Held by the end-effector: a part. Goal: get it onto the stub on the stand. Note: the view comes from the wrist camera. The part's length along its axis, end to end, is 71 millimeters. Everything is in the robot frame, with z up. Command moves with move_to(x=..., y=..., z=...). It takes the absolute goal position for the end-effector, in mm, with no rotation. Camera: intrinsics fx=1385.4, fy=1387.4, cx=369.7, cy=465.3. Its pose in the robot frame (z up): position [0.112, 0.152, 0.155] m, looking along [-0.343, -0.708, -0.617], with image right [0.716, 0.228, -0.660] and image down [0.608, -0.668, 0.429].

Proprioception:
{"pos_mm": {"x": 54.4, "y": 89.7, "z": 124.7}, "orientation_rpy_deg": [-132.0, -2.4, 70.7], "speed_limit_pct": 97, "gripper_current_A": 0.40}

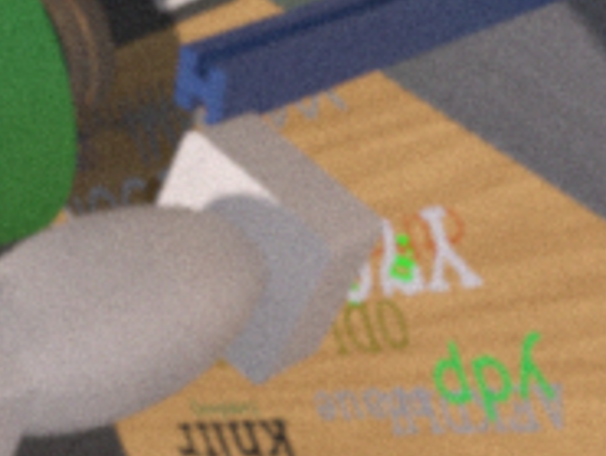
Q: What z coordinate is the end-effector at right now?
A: 124.7
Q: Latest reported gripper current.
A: 0.40 A
